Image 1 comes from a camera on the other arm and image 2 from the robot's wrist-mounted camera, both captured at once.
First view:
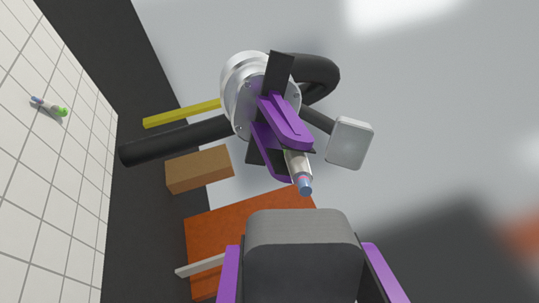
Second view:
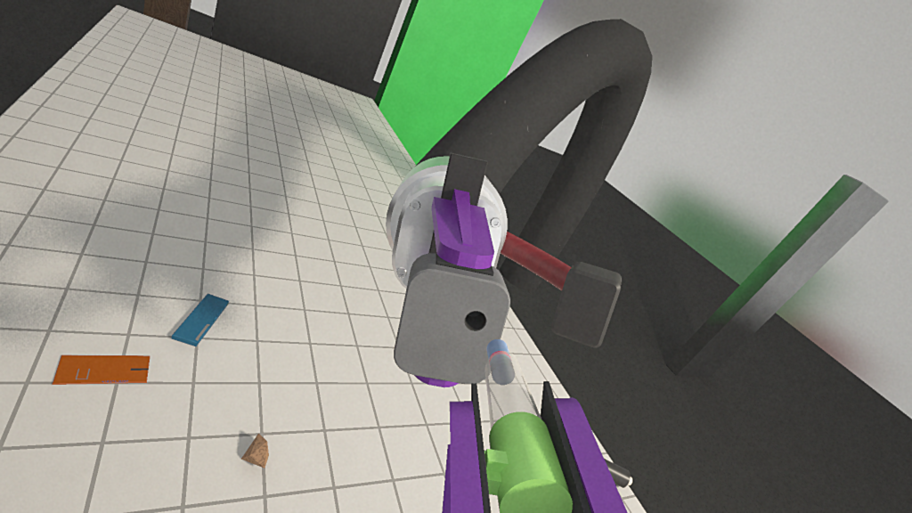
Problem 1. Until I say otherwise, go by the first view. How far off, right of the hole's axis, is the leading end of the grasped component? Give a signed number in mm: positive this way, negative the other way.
+2.4
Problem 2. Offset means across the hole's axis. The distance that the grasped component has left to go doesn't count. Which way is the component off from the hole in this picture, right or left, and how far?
Right, 2.4 mm
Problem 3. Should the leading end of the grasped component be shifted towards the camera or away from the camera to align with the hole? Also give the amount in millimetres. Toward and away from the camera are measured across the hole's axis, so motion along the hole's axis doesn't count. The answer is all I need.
Away, 3.5 mm
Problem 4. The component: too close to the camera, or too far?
Too close
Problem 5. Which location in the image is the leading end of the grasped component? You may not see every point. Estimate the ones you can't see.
(305,191)
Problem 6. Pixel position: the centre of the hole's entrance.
(309,228)
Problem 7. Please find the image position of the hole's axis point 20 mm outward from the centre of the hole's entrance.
(300,195)
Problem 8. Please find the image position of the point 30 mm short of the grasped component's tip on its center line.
(296,158)
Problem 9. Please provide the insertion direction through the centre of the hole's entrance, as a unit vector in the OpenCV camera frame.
[0.03, 0.42, -0.91]
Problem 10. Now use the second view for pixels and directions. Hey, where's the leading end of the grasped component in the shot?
(496,348)
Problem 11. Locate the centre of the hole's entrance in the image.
(475,321)
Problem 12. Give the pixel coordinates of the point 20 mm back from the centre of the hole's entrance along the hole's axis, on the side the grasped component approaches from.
(481,356)
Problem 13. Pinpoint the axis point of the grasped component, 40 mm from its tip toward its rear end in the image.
(525,464)
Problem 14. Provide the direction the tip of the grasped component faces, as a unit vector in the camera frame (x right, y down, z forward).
[-0.02, -0.30, 0.95]
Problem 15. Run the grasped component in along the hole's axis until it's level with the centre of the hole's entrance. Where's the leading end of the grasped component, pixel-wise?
(490,319)
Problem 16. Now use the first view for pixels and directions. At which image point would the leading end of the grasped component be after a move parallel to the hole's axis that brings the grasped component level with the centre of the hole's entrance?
(313,219)
